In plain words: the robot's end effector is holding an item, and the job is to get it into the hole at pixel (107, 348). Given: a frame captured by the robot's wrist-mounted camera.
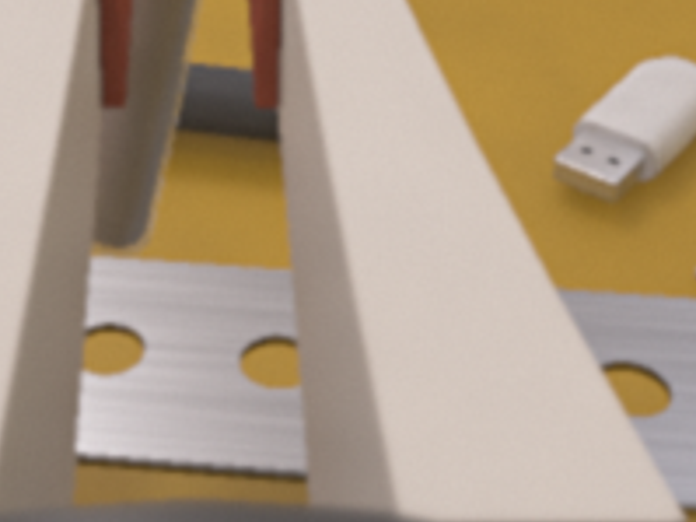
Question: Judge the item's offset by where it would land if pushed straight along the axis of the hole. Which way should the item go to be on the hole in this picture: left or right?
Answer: left
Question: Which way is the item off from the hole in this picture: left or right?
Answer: right
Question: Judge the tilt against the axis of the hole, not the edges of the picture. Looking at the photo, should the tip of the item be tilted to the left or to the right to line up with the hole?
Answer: To the right.
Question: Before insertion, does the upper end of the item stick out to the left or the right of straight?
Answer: right
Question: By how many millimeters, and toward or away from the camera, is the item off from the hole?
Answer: 7.9 mm toward the camera.
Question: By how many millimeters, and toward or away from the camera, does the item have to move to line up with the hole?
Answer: 7.9 mm away from the camera.
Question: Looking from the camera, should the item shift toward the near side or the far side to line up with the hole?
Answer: Far side
